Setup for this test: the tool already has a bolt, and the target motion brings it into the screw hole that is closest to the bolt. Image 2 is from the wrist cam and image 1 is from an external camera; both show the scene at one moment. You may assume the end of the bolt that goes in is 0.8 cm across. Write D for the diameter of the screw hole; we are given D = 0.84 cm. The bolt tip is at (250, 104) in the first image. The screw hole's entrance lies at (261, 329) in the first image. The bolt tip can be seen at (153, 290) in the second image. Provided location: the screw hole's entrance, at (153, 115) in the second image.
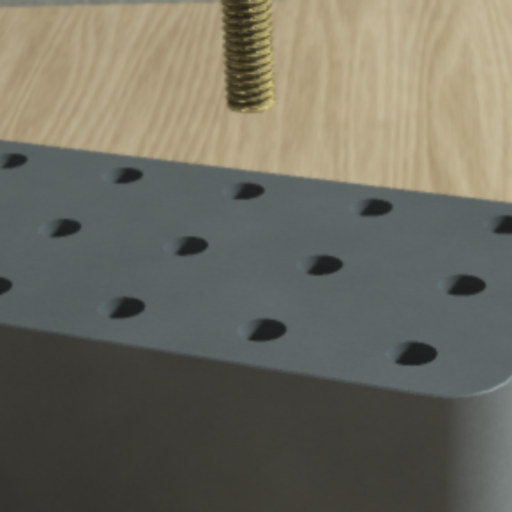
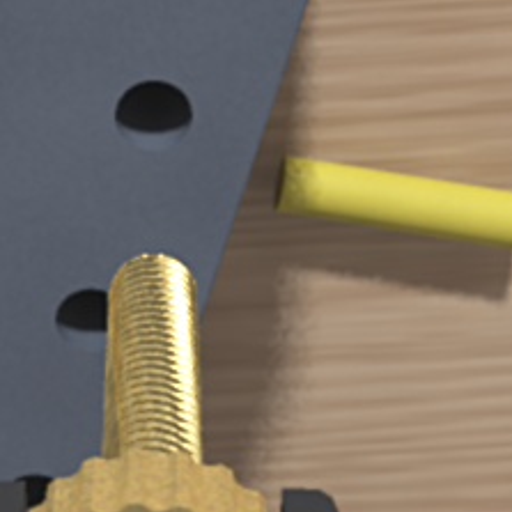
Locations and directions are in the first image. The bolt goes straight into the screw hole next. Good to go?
Yes. It's lined up and straight, so slide it straight in.
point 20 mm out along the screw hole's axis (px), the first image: (256, 219)
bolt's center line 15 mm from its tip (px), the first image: (246, 9)
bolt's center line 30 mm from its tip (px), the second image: (152, 476)
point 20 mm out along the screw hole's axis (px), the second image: (153, 196)
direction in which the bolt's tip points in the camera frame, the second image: [0.14, -0.45, 0.88]
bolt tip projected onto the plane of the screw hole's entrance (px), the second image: (153, 116)
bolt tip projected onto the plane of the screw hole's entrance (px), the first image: (261, 329)
